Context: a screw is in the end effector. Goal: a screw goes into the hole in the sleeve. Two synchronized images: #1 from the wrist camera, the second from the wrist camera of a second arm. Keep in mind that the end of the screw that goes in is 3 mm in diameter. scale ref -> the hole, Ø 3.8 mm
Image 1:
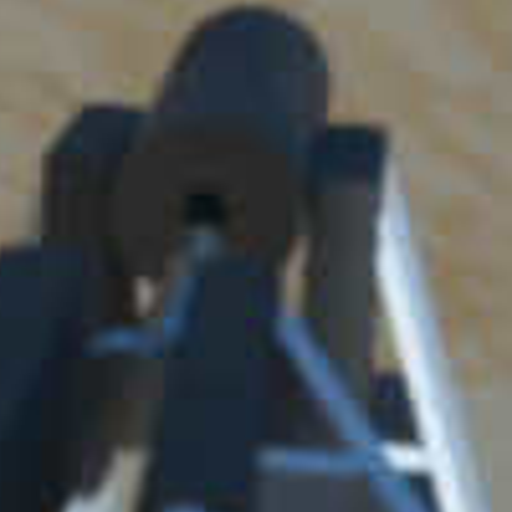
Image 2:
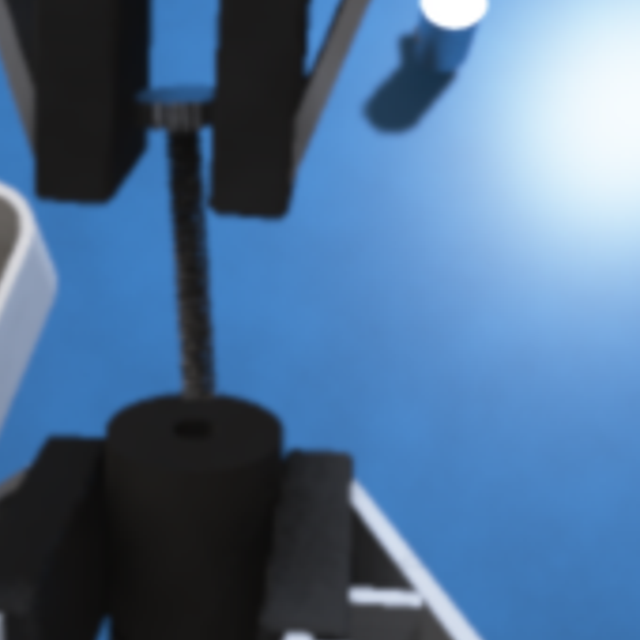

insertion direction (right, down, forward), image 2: [-0.03, 0.96, 0.29]

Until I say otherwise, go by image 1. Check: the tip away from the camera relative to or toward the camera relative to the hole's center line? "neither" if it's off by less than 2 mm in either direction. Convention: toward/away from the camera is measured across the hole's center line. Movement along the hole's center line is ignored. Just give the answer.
neither

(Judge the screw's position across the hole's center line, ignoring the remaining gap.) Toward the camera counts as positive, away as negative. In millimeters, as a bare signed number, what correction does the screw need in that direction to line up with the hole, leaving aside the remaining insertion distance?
1

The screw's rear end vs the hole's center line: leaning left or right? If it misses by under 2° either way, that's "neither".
left

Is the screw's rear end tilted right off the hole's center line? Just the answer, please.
no
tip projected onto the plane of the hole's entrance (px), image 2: (199, 435)
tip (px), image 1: (203, 244)
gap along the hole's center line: 4 mm
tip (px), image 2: (199, 393)
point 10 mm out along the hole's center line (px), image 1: (186, 264)
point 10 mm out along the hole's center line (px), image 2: (196, 316)
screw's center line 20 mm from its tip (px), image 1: (139, 365)
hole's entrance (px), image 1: (204, 211)
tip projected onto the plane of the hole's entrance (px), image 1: (210, 225)
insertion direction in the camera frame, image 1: [0.13, -0.23, 0.97]
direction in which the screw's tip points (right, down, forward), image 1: [0.20, -0.22, 0.95]
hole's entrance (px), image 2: (195, 429)
